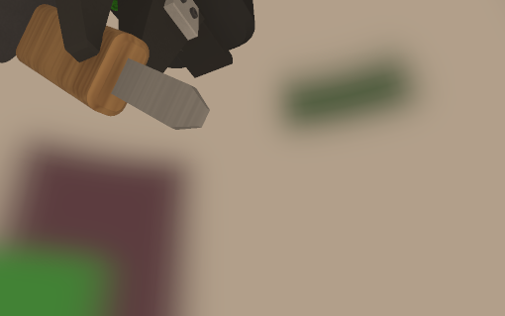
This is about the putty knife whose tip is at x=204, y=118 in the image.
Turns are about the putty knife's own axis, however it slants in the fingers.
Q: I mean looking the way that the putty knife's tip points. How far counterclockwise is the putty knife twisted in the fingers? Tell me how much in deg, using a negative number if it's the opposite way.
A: -17.1
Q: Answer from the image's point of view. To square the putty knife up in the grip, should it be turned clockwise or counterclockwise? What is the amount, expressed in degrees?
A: clockwise, 17.1 deg
